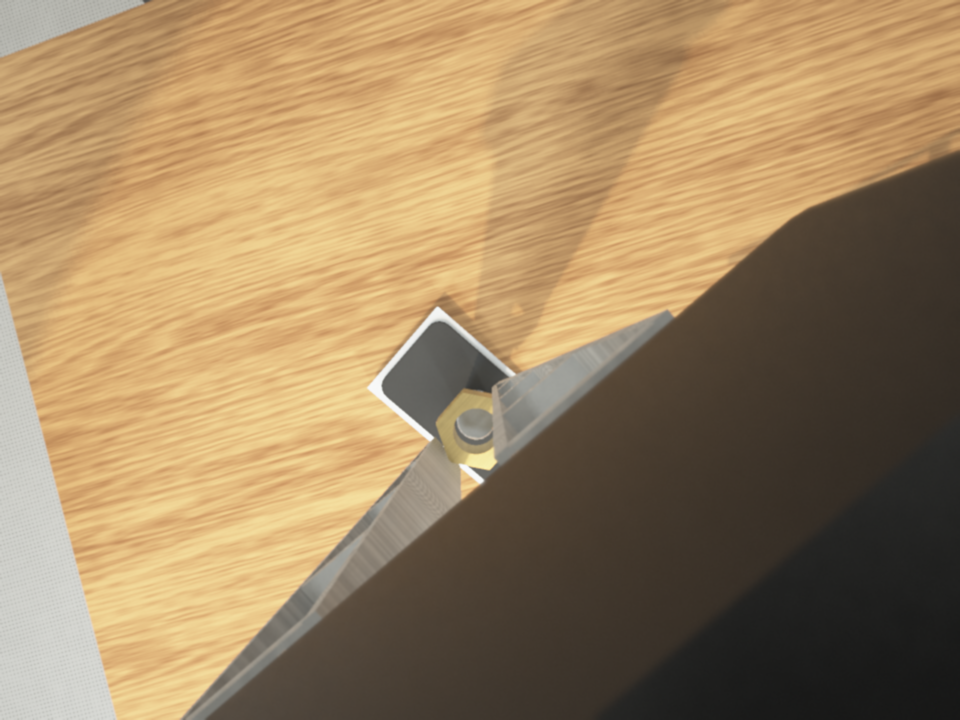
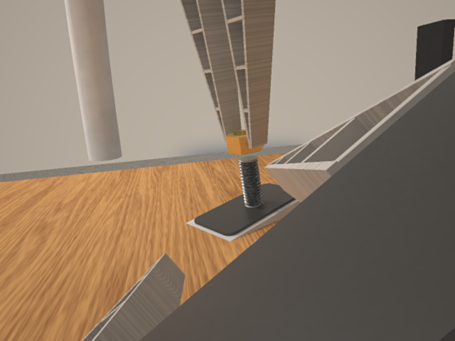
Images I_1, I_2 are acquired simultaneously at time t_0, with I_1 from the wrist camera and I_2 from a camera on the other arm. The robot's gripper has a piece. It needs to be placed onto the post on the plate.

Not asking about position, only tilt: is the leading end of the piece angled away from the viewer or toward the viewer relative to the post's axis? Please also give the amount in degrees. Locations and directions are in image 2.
away, 0.1 degrees
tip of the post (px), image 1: (476, 420)
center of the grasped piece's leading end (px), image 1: (476, 424)
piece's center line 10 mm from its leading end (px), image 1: (476, 429)
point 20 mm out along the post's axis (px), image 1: (476, 431)
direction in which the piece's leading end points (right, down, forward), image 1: [-0.01, -0.05, 1.00]
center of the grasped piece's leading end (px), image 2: (246, 149)
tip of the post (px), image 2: (247, 158)
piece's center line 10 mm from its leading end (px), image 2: (244, 137)
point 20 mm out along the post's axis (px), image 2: (244, 133)
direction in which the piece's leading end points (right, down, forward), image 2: [0.15, 0.94, 0.30]
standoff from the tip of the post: 7.2 mm
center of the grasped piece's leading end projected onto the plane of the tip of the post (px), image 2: (247, 158)
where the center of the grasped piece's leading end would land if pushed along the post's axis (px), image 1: (476, 420)
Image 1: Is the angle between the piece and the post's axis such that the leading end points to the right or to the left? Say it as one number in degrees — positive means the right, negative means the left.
-0.1
